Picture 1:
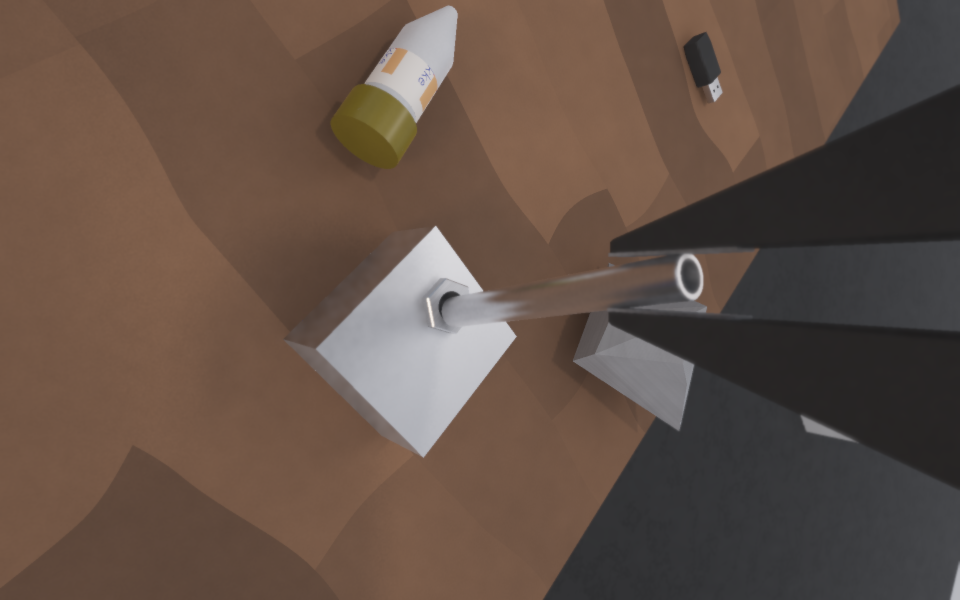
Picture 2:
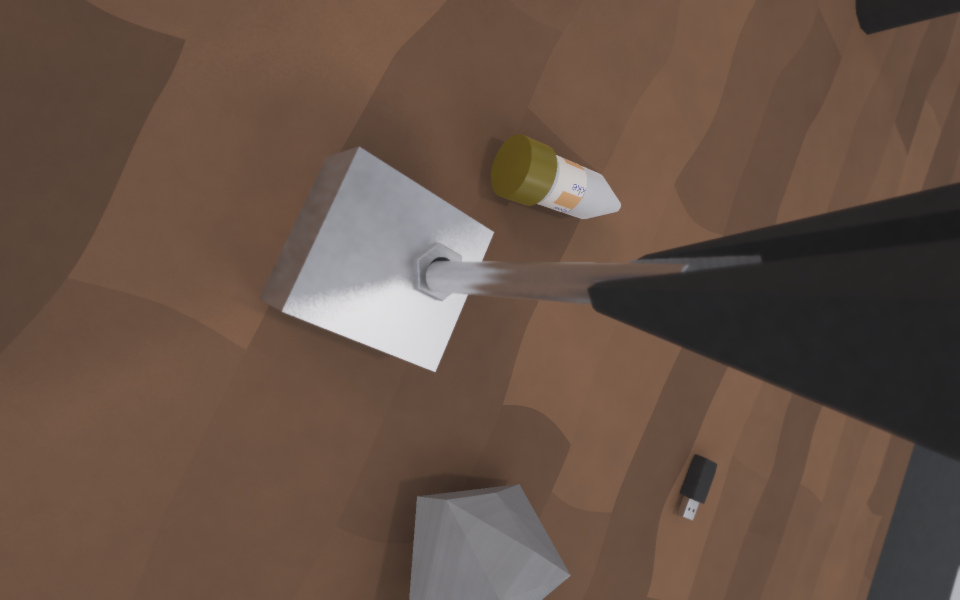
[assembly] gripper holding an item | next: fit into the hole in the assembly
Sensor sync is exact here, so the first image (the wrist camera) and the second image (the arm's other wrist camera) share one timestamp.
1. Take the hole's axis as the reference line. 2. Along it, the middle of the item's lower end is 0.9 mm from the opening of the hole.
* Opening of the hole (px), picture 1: (451, 306)
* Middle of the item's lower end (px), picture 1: (454, 312)
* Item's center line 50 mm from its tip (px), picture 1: (563, 295)
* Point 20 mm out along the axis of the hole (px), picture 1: (488, 309)
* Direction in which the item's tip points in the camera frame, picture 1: [-0.61, 0.11, 0.79]
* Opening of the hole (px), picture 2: (441, 272)
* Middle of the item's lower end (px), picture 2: (438, 276)
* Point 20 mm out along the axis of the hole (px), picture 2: (474, 277)
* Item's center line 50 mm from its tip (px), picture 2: (556, 282)
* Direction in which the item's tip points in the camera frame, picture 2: [-0.67, -0.06, 0.74]
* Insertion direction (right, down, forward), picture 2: [-0.56, -0.12, 0.82]
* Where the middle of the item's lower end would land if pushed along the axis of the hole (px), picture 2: (437, 276)
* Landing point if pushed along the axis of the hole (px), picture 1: (452, 312)
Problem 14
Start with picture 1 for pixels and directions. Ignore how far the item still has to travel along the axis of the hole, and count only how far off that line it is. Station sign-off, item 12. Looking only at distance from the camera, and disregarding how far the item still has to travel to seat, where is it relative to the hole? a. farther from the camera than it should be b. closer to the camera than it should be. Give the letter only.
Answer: a
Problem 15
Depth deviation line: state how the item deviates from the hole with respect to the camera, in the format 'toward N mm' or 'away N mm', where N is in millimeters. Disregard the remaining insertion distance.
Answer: away 1 mm
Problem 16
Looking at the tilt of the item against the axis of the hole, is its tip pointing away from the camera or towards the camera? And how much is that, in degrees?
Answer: Away, 1 degree
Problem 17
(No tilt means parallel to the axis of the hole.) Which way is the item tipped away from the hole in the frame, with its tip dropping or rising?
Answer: dropping
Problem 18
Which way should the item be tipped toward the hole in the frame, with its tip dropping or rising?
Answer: rising
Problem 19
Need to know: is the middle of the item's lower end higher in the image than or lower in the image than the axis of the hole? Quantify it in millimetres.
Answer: Lower, 2 mm
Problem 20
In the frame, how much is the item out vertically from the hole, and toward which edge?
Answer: 2 mm, toward the bottom edge
